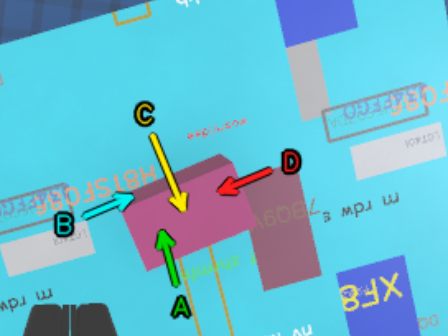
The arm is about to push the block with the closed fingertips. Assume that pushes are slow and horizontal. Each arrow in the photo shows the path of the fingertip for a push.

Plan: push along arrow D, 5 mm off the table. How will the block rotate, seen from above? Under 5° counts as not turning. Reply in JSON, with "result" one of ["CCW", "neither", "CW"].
{"result": "neither"}

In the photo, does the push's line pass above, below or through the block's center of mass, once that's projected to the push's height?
Through it

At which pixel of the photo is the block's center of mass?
[184, 211]

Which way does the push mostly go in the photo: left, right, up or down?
left

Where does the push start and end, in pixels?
From [269, 170] to [221, 190]
